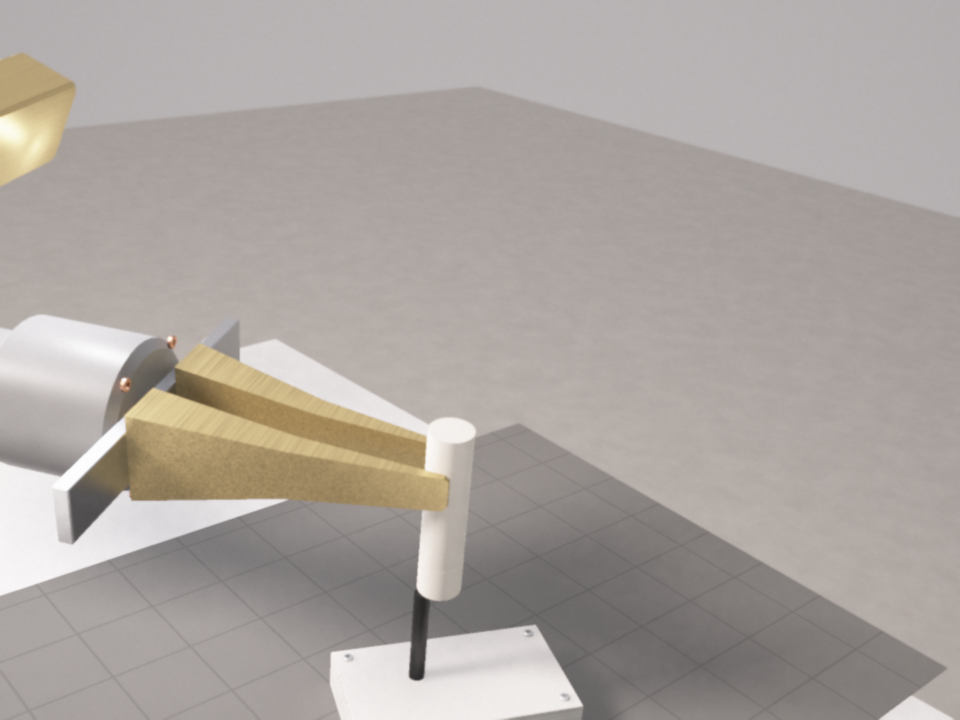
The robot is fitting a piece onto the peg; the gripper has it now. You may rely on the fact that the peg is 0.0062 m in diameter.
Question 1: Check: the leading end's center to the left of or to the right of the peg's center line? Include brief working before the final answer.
Leading end at [439, 587], peg at [422, 592]
Gap along the axis ≈ 4.1 mm
Pushed straight on, it lands at [438, 596]
Its miss has a component of 16.1 px to the right
Scale that way ≈ 2.7 px/mm
Offset = 16.1 / 2.7 = 6.0 mm
Answer: Right
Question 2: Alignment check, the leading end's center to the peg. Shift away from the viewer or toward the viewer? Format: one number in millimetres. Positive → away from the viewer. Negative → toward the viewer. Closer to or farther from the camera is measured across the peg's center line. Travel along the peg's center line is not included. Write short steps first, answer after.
Leading end at [439, 587], peg at [422, 592]
Gap along the axis ≈ 4.1 mm
Pushed straight on, it lands at [438, 596]
Its miss has a component of 2.5 px toward the viewer
Scale that way ≈ 1.58 px/mm
Offset = 2.5 / 1.58 = 1.6 mm
Answer: +1.6
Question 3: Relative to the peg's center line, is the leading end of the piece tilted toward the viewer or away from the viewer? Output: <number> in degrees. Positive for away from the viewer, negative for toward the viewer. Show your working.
If it were straight, the piece would be seen about 55° from end-on
It's seen about 51° from end-on
Its upper end leans 55 - 51 = 4° toward the viewer, so its leading end points away from the viewer
Answer: +4
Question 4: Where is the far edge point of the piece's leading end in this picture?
[439, 573]
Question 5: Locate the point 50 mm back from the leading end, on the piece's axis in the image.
[448, 474]
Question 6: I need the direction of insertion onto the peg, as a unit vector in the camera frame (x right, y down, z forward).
[-0.08, 0.91, 0.40]
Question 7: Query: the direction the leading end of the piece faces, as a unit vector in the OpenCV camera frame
[-0.08, 0.88, 0.47]
